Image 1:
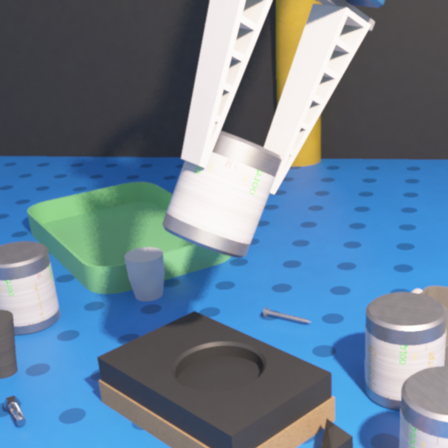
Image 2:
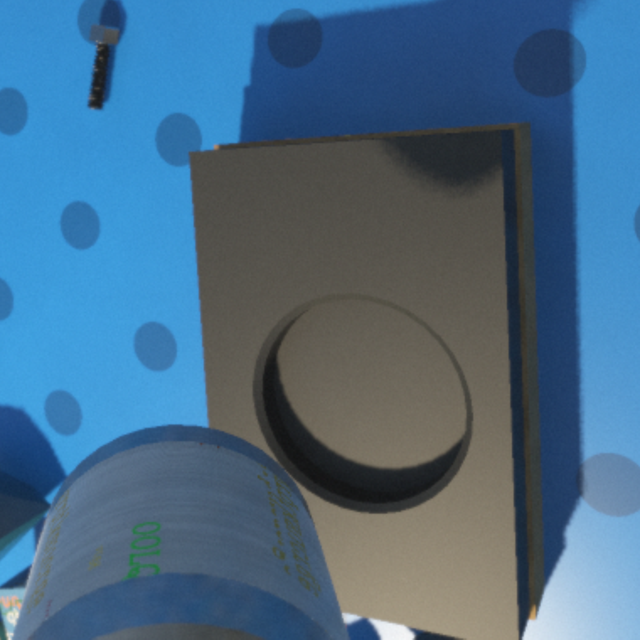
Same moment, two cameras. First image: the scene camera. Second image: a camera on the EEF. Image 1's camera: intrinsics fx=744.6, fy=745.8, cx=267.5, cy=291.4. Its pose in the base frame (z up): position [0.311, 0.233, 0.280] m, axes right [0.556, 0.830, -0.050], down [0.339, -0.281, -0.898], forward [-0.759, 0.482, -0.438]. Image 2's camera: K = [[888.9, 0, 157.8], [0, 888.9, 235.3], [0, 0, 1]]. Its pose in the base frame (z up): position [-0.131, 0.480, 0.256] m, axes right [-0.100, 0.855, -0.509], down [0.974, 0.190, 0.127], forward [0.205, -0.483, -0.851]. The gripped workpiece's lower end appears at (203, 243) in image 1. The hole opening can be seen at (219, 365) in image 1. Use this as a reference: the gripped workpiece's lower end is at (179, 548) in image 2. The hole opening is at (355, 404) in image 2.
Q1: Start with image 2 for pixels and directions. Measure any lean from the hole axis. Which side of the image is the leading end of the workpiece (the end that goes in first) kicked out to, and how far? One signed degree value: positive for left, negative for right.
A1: 30°
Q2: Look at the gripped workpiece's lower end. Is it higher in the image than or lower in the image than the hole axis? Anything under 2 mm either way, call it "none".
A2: lower
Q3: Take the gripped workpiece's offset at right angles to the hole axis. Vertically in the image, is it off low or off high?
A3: Low
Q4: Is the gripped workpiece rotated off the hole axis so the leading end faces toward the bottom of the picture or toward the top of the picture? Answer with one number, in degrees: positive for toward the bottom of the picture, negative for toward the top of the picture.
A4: -2
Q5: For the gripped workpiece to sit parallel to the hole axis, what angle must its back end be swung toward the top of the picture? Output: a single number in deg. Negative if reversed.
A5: 2
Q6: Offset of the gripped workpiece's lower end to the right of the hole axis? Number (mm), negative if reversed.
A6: -5.5
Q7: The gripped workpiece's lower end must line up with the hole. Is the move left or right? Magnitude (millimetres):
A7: 5.5 mm right
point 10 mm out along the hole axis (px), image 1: (217, 351)
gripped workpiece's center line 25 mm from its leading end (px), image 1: (218, 201)
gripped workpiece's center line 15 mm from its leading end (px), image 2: (179, 595)
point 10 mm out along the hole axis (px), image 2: (343, 415)
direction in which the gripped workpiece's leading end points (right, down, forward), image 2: [0.02, -0.19, 0.98]
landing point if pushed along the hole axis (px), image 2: (335, 412)
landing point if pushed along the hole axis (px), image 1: (215, 370)
